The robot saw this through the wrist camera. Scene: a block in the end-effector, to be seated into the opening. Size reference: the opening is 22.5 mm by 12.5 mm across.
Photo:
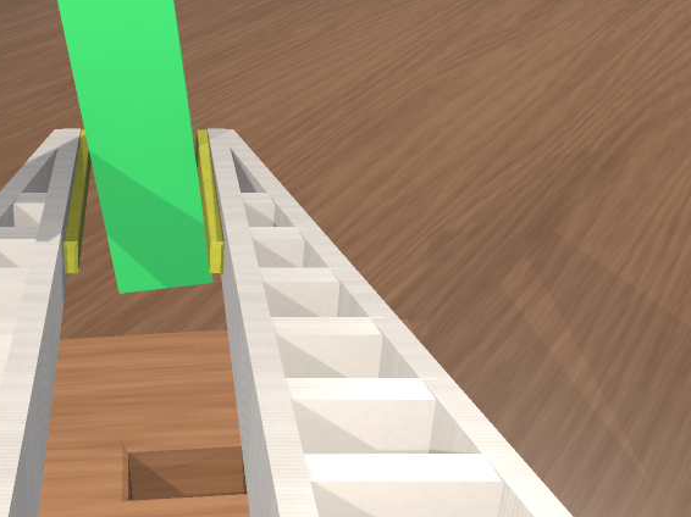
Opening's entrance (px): (186, 468)
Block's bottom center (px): (165, 277)
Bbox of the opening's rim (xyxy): [127, 441, 248, 496]
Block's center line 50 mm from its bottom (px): (125, 48)
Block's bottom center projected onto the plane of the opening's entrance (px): (176, 434)
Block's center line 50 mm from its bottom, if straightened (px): (149, 23)
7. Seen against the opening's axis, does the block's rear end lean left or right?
Left
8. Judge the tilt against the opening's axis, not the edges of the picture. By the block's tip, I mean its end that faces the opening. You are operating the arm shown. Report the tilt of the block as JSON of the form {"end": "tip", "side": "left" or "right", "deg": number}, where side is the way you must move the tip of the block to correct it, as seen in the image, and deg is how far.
{"end": "tip", "side": "left", "deg": 5}
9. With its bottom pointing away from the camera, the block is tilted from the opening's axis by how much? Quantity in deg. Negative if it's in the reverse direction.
11
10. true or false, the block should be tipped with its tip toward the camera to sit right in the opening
true
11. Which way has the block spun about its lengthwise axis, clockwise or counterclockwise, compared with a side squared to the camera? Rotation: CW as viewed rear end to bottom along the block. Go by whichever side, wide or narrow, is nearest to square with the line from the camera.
Clockwise
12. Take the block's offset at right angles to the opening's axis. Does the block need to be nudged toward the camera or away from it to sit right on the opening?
Toward it
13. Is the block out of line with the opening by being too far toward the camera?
No
